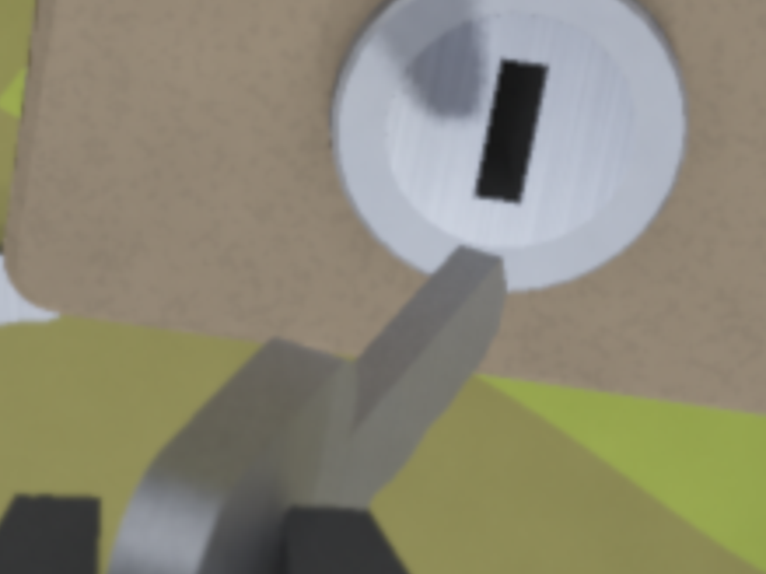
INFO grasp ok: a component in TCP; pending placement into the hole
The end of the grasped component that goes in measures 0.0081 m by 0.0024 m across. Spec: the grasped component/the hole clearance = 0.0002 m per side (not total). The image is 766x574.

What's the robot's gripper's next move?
Tilt the component's rear end 20° to the right and 10° further from the camera, pivoting on its tip. Move the component 4 mm to the right and 4 mm nearer to the camera. Then push it straight in.

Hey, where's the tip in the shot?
(481, 302)

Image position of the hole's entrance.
(510, 131)

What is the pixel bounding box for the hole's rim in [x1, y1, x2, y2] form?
[472, 57, 549, 204]

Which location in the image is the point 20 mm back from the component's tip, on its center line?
(366, 441)

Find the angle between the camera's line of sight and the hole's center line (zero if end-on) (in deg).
23

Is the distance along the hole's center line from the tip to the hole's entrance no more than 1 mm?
No

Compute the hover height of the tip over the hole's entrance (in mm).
12

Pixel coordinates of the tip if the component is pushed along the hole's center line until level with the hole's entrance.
(462, 215)

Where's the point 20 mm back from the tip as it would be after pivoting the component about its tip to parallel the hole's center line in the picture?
(522, 483)
